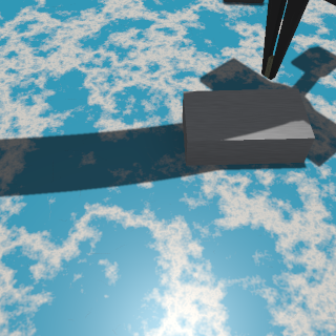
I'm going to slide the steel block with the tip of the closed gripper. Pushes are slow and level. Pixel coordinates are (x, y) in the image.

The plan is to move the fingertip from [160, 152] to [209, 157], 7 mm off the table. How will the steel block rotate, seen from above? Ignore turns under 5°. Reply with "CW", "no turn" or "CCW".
CCW
